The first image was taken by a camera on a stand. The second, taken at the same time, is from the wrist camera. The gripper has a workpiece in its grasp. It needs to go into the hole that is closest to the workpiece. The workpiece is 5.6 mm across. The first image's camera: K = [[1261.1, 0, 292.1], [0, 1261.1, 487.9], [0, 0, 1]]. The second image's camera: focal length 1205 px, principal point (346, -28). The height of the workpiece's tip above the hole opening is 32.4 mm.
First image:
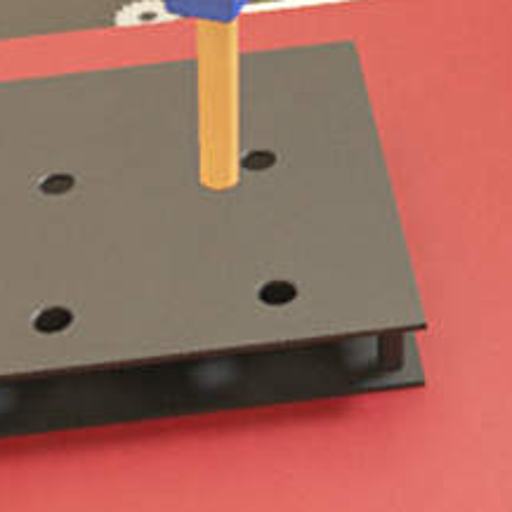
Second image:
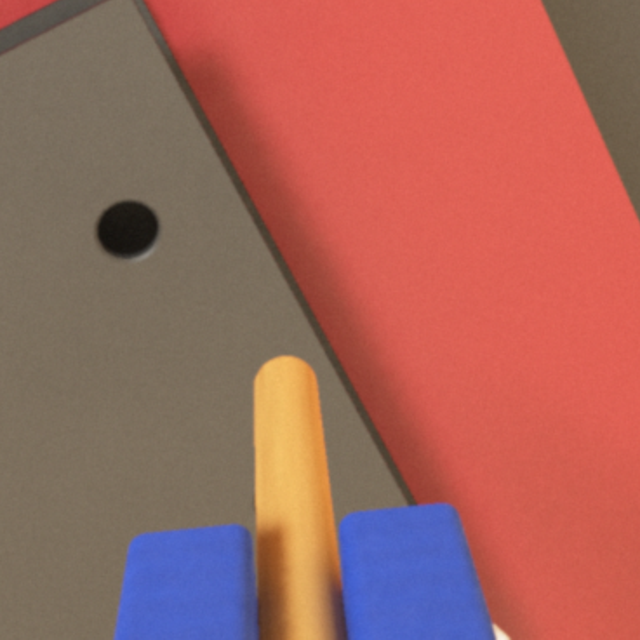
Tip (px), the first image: (219, 183)
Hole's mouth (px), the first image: (277, 291)
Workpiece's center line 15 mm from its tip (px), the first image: (217, 92)
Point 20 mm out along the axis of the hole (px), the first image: (267, 199)
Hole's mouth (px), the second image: (128, 231)
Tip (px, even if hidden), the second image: (285, 381)
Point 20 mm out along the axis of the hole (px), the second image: (132, 312)
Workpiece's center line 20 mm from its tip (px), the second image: (294, 508)
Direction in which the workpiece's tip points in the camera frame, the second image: [-0.08, -0.13, 0.99]
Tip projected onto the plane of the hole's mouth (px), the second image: (244, 238)
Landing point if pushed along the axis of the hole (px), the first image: (240, 338)
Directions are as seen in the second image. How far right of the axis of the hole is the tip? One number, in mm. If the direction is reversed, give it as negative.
13
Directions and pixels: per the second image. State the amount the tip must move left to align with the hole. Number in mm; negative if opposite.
13
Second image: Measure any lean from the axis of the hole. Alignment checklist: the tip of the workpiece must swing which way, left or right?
left
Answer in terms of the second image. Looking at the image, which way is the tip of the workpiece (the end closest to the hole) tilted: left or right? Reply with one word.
right
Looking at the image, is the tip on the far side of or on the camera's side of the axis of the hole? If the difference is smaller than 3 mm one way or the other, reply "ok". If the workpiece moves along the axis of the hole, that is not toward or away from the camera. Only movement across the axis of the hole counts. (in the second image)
Far side
